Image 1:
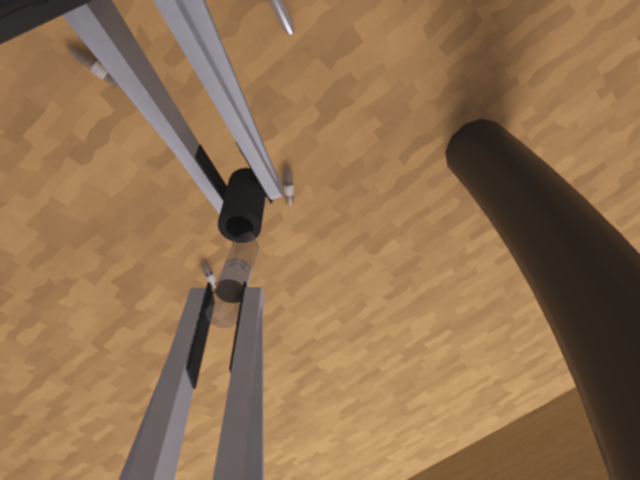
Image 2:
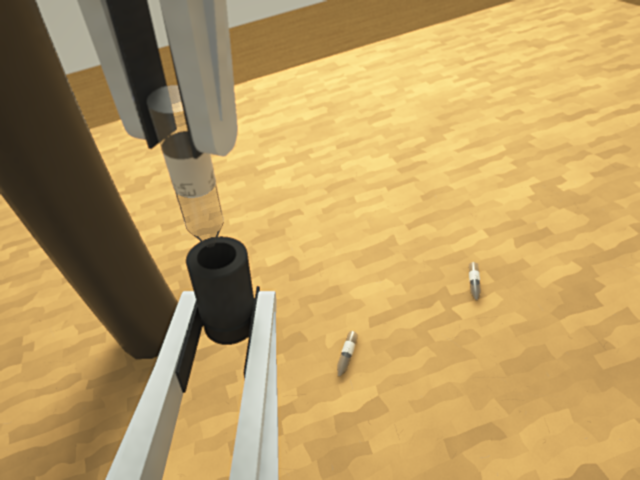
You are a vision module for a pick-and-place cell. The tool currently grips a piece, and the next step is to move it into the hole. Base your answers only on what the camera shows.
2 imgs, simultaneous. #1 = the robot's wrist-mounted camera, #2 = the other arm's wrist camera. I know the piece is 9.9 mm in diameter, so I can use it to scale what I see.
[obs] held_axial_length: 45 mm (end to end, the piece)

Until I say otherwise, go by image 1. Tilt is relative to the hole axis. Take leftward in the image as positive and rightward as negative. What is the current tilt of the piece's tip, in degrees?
-5°

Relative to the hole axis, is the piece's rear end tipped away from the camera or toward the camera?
toward

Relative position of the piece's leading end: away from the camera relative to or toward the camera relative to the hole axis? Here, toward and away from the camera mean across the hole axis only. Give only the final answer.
away

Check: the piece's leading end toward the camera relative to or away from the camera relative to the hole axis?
away
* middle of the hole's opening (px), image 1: (239, 227)
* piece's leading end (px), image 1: (250, 234)
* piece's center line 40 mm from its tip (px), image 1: (225, 305)
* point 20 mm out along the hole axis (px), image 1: (231, 264)
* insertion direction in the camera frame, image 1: [-0.01, -0.65, 0.76]
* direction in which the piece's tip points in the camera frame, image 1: [0.05, -0.55, 0.83]
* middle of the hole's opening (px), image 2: (216, 255)
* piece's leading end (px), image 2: (210, 243)
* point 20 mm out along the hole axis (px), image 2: (204, 194)
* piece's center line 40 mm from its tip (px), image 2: (178, 119)
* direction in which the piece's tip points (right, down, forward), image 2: [-0.03, 0.65, 0.76]
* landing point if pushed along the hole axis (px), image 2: (210, 244)
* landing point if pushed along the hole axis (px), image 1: (250, 233)
